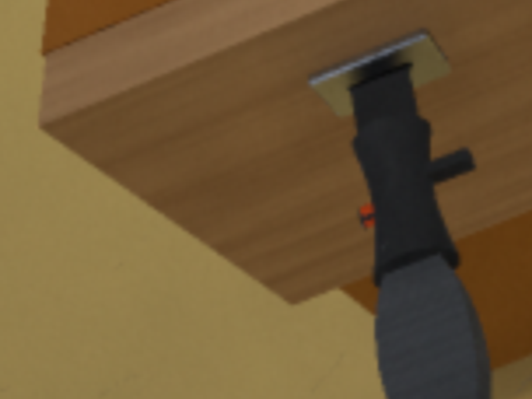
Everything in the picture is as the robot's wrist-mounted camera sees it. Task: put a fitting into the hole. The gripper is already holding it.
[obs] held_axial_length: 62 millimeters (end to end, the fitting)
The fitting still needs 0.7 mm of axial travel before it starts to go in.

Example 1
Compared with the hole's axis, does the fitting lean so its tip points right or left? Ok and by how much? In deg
0 degrees
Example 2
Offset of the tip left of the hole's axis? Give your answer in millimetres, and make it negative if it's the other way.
0
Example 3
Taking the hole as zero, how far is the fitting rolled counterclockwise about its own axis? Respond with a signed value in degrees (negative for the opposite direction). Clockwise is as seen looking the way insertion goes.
-2
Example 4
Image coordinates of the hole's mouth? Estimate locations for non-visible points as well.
(382, 79)
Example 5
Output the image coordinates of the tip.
(381, 81)
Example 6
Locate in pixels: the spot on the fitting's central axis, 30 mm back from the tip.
(422, 296)
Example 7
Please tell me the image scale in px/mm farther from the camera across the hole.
3.9
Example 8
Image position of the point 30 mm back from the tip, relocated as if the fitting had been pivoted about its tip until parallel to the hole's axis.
(422, 296)
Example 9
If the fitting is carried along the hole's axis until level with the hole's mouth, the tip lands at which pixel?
(380, 77)
